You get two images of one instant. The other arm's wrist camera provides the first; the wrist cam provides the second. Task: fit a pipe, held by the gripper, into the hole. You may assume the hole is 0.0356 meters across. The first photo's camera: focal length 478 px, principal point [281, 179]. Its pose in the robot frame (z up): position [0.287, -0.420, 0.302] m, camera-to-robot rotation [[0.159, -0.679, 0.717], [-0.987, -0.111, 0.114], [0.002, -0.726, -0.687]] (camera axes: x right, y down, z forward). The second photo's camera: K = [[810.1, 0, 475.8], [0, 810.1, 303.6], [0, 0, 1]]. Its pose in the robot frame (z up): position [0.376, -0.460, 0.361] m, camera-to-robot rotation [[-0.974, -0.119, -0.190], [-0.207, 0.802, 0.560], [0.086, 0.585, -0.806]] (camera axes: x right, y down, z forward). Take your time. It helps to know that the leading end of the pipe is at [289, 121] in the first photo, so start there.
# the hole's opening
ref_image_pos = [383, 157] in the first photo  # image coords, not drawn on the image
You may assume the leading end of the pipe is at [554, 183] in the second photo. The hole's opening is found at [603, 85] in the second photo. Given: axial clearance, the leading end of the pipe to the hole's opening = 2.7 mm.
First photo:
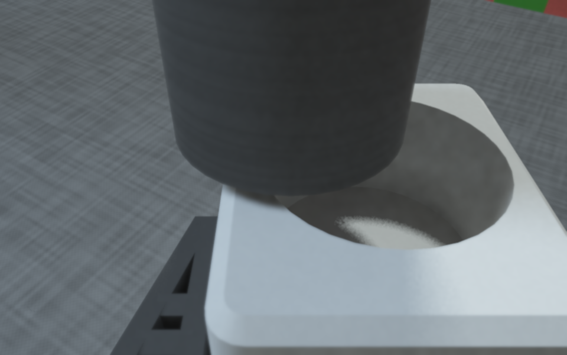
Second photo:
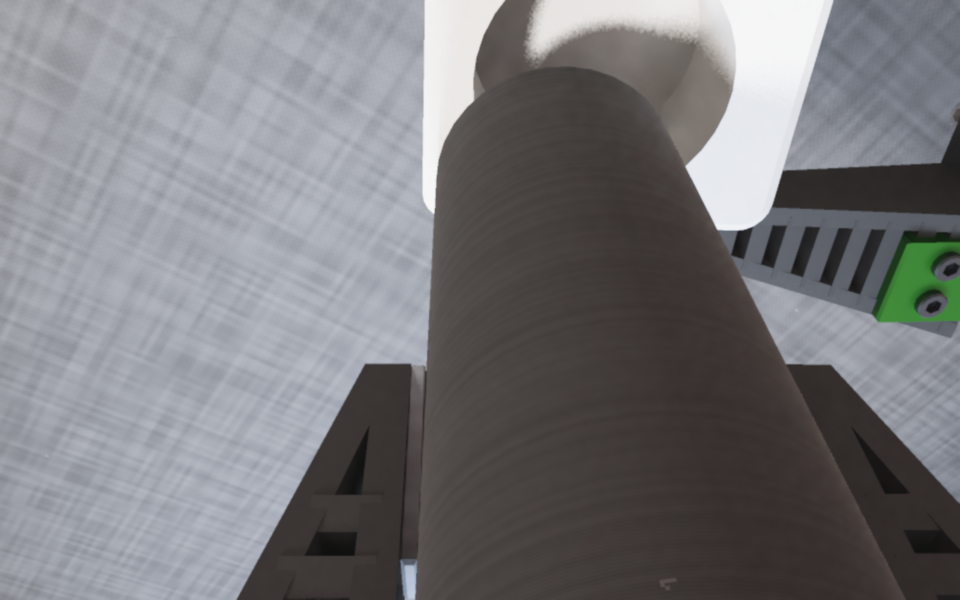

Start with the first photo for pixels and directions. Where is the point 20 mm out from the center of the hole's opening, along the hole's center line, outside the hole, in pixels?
[406, 22]
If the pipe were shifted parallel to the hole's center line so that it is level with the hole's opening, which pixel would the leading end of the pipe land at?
[288, 136]
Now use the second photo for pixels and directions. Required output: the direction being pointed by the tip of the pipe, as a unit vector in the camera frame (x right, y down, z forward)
[-0.02, -0.59, 0.81]
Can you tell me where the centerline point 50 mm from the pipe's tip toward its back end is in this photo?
[607, 434]
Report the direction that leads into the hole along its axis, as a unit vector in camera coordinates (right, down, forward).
[-0.02, -0.59, 0.81]
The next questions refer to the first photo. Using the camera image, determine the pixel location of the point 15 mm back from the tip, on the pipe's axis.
[290, 23]
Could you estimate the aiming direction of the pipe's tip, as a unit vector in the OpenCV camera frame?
[0.00, 0.77, 0.64]
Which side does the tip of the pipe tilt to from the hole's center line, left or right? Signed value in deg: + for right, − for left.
0.0
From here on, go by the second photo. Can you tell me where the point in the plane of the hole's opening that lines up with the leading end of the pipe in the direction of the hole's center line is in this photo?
[553, 174]
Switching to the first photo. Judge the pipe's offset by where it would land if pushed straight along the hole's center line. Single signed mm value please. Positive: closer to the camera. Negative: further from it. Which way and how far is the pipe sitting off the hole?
-3.6
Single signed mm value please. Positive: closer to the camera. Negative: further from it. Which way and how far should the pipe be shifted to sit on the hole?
3.6
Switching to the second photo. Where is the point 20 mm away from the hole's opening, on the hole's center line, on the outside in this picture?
[629, 148]
